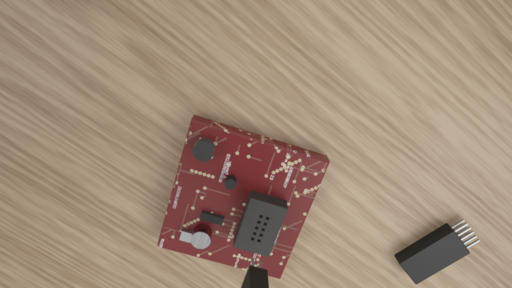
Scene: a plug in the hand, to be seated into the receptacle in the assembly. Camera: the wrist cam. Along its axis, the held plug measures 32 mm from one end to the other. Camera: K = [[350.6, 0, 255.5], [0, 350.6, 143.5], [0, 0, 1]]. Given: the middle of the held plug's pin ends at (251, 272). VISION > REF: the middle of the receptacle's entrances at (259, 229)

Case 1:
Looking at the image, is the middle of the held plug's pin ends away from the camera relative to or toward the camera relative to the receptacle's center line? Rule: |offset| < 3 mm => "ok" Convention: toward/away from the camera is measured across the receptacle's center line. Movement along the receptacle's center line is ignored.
away

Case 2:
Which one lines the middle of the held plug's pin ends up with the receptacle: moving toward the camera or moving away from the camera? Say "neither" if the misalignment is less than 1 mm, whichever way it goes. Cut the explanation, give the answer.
toward

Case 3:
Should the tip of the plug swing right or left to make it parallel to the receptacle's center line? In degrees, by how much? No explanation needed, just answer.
right, 1 degree

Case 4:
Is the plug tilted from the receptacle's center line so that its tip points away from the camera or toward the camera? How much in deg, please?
away, 2 degrees

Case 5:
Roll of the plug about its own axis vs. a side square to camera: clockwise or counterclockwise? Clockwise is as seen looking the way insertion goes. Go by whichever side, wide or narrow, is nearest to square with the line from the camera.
clockwise

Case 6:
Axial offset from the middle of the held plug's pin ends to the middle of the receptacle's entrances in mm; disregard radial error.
13.9 mm

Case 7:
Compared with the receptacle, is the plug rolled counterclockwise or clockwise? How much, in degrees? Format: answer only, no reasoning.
clockwise, 1 degree

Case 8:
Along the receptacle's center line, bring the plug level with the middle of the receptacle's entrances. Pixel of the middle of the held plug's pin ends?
(251, 247)

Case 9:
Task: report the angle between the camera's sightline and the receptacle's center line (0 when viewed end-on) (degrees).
33 degrees

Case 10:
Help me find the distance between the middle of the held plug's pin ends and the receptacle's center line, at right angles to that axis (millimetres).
8.6 mm
